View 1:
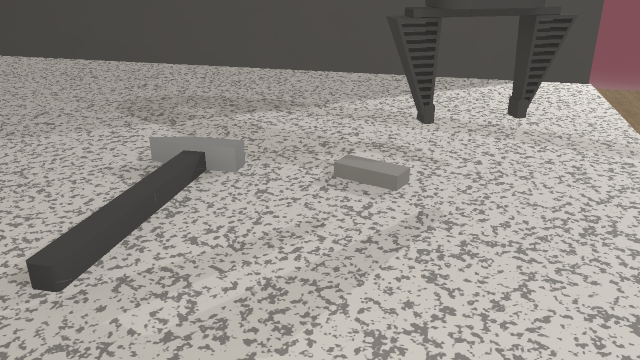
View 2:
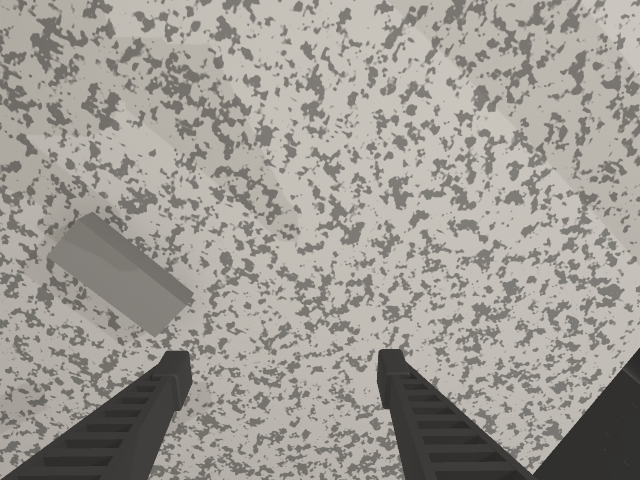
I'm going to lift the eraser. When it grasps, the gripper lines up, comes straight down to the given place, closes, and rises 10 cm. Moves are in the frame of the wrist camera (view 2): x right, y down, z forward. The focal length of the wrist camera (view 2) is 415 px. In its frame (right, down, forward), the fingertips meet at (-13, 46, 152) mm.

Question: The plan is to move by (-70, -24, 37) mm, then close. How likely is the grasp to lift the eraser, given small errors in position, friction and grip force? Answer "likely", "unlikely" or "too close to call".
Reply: likely

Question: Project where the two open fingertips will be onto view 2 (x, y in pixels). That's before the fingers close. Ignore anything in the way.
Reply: (62, 289) and (212, 288)
